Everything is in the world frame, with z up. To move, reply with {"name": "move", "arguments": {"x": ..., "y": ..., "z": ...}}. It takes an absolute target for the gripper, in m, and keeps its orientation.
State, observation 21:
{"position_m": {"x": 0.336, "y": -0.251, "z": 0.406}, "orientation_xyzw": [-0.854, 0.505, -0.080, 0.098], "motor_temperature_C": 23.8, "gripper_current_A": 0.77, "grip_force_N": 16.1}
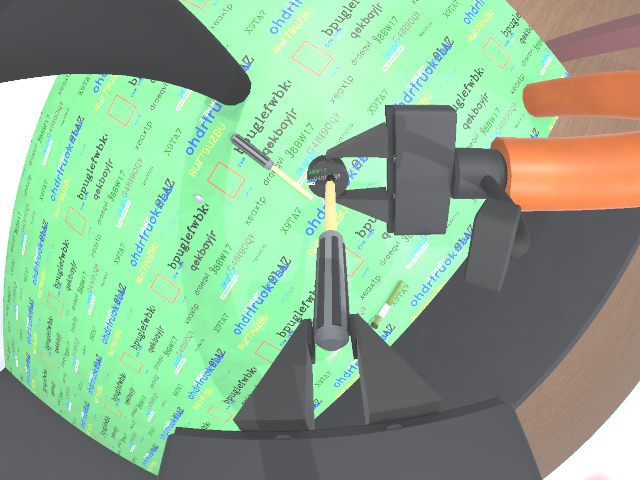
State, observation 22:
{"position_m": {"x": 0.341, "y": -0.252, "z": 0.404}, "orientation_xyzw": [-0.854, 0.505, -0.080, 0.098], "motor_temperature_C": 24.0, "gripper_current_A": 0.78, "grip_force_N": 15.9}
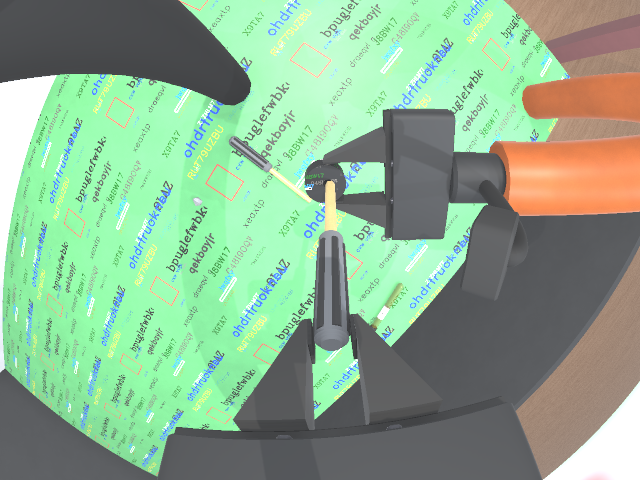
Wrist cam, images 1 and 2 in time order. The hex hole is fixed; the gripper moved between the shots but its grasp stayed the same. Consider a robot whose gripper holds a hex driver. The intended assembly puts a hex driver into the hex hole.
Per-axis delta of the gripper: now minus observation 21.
{"x": 0.005, "y": -0.001, "z": -0.002}
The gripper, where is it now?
{"x": 0.341, "y": -0.252, "z": 0.404}
